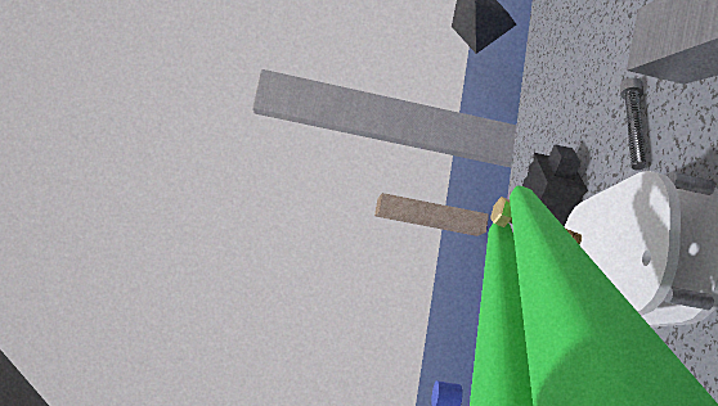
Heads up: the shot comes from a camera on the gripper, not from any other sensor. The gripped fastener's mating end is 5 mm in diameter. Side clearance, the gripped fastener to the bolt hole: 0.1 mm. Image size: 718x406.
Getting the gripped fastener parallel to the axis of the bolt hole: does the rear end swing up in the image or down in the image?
down

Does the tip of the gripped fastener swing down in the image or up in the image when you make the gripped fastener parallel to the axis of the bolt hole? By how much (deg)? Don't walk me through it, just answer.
up, 9.4°
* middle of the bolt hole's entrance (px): (646, 257)
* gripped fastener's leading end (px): (577, 241)
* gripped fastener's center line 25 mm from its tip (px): (507, 213)
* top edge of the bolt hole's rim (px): (647, 249)
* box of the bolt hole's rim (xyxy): [642, 249, 651, 266]
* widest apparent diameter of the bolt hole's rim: 16 px
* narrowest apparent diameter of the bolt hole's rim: 9 px
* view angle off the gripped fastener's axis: 63.1°
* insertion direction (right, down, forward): [0.97, 0.19, 0.14]
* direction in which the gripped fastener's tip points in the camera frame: [0.92, 0.35, 0.19]
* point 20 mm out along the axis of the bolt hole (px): (588, 246)
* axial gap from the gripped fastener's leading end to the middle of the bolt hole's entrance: 23.5 mm
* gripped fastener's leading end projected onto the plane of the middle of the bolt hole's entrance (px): (646, 254)
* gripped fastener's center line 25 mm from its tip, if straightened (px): (502, 226)
